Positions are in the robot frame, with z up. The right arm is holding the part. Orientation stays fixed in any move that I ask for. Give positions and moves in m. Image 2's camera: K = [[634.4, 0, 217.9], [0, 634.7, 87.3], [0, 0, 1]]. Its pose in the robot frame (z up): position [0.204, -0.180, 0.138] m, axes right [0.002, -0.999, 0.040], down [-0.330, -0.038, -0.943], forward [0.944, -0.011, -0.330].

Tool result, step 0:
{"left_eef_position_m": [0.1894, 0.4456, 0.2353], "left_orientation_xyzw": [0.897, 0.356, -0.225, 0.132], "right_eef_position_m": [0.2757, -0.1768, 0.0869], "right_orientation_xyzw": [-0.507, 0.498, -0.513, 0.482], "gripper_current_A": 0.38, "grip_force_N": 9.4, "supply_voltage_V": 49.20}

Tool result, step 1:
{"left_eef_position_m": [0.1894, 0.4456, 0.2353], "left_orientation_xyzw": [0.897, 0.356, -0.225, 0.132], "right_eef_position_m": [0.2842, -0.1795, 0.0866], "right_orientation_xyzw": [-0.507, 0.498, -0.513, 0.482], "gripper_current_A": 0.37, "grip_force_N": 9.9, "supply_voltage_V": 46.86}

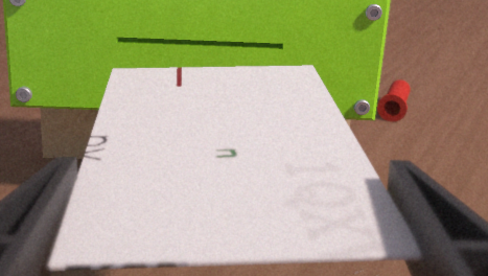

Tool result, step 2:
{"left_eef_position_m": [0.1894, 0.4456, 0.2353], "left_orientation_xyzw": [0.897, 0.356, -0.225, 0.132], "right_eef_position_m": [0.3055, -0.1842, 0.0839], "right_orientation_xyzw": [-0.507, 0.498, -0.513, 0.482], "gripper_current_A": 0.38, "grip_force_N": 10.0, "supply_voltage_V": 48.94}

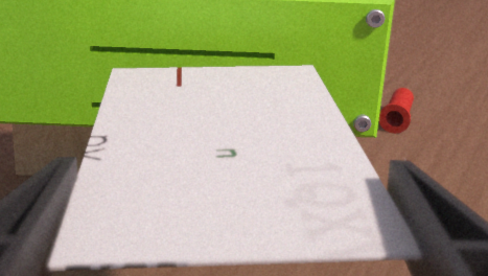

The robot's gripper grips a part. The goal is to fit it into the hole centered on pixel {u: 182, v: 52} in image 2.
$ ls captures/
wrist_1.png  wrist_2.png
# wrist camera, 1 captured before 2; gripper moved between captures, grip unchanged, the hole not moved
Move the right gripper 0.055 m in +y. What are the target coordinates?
[0.3055, -0.1292, 0.0839]

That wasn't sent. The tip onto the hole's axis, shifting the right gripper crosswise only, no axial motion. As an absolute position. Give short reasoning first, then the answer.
Now at [0.3055, -0.1842, 0.0839]
Move by [0.0000, 0.0094, -0.0013]
x: 0.3055 + 0.0000 = 0.3055
y: -0.1842 + 0.0094 = -0.1748
z: 0.0839 - 0.0013 = 0.0826
=> [0.3055, -0.1748, 0.0826]
